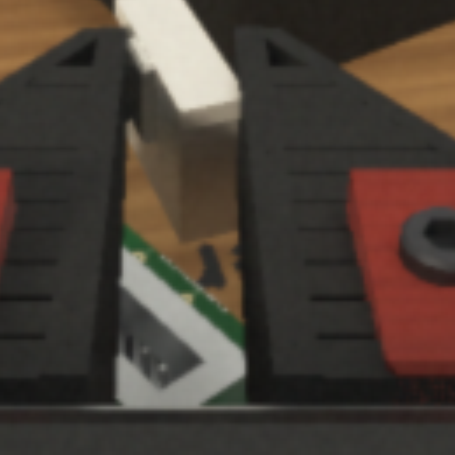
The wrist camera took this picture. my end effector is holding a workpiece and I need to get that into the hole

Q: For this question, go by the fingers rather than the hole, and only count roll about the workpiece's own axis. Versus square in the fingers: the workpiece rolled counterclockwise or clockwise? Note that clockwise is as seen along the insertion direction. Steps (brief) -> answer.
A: Across its leading end, its midline runs from (150, 186) to (204, 174)
Square in the fingers, that would run from (149, 180) to (206, 180)
So it's rolled about 19° counterclockwise
Answer: counterclockwise
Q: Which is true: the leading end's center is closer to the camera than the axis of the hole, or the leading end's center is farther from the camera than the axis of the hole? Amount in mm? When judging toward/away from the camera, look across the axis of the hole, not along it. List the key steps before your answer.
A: Leading end at (177, 180), hole at (127, 323)
Gap along the axis ≈ 20.3 mm
Pushed straight in, it lands at (178, 330)
Its miss has a component of 7.5 px closer to the camera
Scale that way ≈ 6.98 px/mm
Offset = 7.5 / 6.98 = 1.1 mm
Answer: 1.1 mm closer
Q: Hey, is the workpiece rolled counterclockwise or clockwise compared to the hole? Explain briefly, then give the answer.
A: Across its leading end, its midline runs from (150, 186) to (204, 174)
Matched to the hole, that would run from (155, 192) to (199, 169)
So it's rolled about 21° clockwise
Answer: clockwise
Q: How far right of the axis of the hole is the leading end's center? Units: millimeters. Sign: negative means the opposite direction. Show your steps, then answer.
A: Leading end at (177, 180), hole at (127, 323)
Gap along the axis ≈ 20.3 mm
Pushed straight in, it lands at (178, 330)
Its miss has a component of 50.4 px right
Scale that way ≈ 9.41 px/mm
Offset = 50.4 / 9.41 = 5.4 mm
Answer: 5.4
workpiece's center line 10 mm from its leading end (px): (177, 95)
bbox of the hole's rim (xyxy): [54, 264, 206, 391]
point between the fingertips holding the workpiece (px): (181, 62)
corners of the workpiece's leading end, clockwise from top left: (124, 132), (175, 122), (237, 233), (180, 247)
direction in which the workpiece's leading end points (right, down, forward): [0.00, 0.85, 0.53]
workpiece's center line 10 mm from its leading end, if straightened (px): (177, 95)
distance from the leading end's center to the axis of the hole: 5.5 mm
